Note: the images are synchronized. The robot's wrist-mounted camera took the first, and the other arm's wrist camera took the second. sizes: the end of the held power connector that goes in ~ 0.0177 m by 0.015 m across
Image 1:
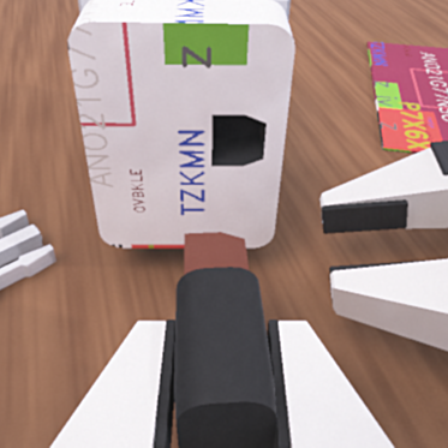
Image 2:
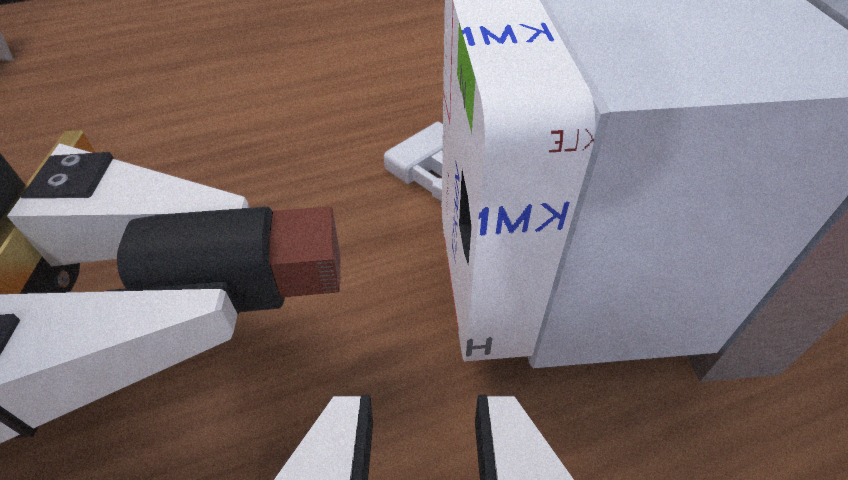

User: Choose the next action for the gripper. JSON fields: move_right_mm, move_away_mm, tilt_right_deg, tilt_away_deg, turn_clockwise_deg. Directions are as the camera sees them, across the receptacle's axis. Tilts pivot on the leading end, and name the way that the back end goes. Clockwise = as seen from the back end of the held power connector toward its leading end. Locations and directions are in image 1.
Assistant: {"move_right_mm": 7.4, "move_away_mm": -14.6, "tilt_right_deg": -2, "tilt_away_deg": 2, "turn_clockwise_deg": 1}
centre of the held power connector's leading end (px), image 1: (215, 256)
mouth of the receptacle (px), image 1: (238, 141)
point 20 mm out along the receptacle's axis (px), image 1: (241, 186)
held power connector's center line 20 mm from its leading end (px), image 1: (219, 321)
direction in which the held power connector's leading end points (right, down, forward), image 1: [-0.06, -0.58, 0.81]
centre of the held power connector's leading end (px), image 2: (336, 253)
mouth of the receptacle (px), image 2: (464, 221)
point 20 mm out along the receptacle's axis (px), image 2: (373, 227)
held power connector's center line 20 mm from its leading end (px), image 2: (253, 259)
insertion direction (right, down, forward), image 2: [1.00, -0.07, 0.04]
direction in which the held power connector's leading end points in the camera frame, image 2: [0.99, -0.08, 0.09]
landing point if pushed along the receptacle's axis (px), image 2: (458, 244)
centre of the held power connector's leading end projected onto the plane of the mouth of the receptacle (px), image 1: (214, 181)
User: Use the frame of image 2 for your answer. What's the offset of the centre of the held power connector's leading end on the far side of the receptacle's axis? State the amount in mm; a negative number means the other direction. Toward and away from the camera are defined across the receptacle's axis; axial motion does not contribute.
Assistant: +15.5
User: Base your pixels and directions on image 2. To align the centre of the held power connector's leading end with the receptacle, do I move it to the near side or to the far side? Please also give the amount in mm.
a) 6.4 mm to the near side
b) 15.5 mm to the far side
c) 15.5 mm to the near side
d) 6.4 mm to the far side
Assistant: c
